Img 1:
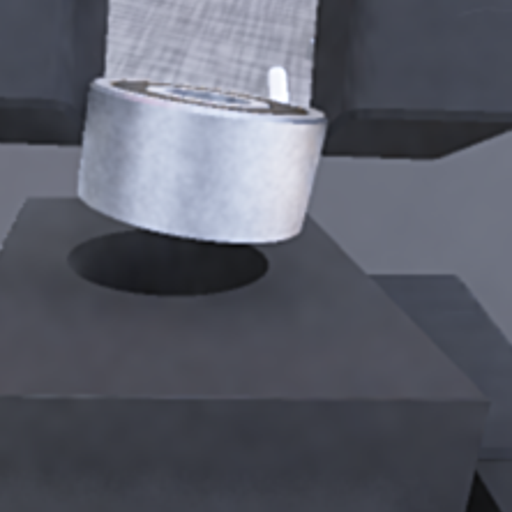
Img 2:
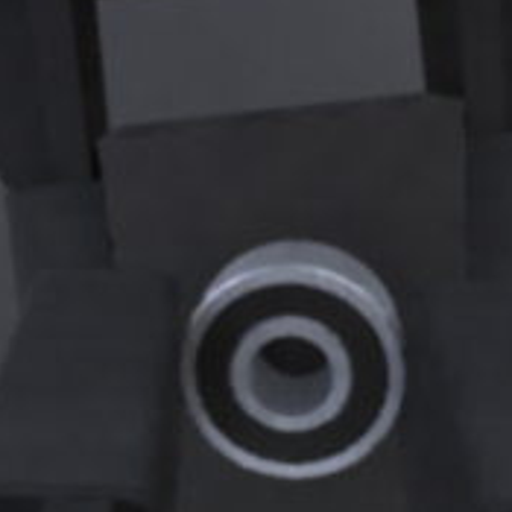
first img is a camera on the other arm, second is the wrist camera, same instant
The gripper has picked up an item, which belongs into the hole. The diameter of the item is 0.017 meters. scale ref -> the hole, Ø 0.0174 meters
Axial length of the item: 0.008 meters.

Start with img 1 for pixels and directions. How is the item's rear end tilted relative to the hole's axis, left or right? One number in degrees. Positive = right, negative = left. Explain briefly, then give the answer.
Leading end at [188, 204]
10 mm back along its center line: [213, 69]
If it were straight, that would be at [193, 67]
The difference has a component of 19.2 px right
At about 14.21 px/mm, that's 19.2 / 14.21 = 1.4 mm
Its rear end leans asin(1.4 / 10) = 8° that way, so its leading end points left
=> 8

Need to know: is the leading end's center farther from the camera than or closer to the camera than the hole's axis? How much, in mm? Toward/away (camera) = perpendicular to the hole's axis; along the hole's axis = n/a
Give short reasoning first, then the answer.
Img 1: leading end at [188, 204], hole at [166, 257]
Img 2: leading end at [296, 340], hole at [307, 372]
Let g be the gap along the axis, d the offset away from img 1's camera, and s the offset to the right in img 1
s ≈ 1.6 mm
In img 1 it looks 4.1 mm out along the axis: 0.94 g + 0.33 d = 4.1
In img 2 it looks -2.8 mm out along the axis: 0.37 g + 0.9 d - 0.23 s = -2.8
Solving: g = 6.2 mm, d = -5.3 mm
=> closer, 5.3 mm
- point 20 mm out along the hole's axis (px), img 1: [174, 11]
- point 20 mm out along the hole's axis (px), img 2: [334, 476]
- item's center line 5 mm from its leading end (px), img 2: [292, 361]
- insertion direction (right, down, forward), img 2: [0.01, -0.27, 0.96]
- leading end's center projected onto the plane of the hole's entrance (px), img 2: [290, 318]
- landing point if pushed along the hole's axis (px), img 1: [184, 280]
